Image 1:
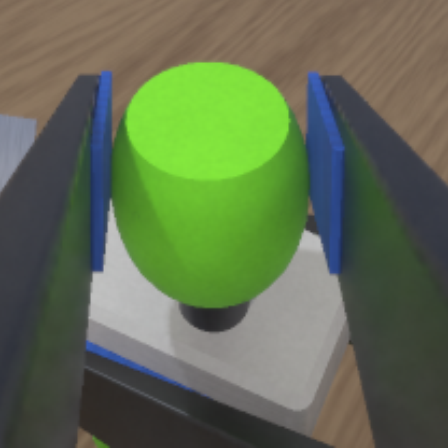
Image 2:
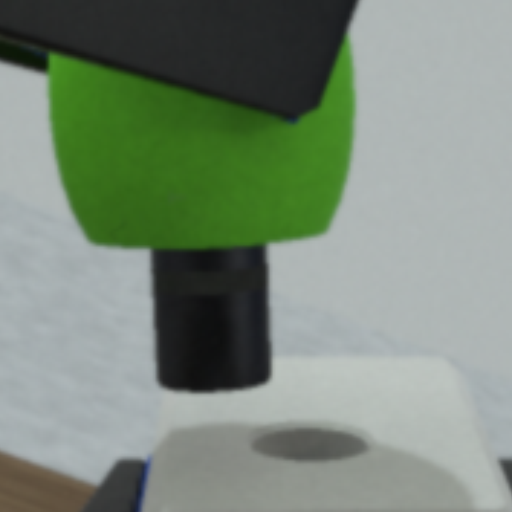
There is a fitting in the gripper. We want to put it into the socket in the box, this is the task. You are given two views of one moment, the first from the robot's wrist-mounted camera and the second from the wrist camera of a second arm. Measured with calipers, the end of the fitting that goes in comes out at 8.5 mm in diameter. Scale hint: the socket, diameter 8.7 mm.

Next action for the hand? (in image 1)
Tilt the fitting's back end 6° right, pivoting on its tip. Move the fitting 1 mm right and 7 mm farther from the camera. Then push it straight in.
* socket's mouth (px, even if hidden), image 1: (221, 281)
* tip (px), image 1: (213, 303)
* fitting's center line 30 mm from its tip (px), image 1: (207, 124)
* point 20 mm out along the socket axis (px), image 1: (236, 172)
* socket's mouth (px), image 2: (309, 440)
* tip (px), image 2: (214, 382)
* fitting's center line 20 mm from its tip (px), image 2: (202, 107)
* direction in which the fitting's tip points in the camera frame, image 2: [0.04, 1.00, 0.08]
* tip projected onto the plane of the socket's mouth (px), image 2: (214, 446)
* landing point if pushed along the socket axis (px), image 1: (210, 328)
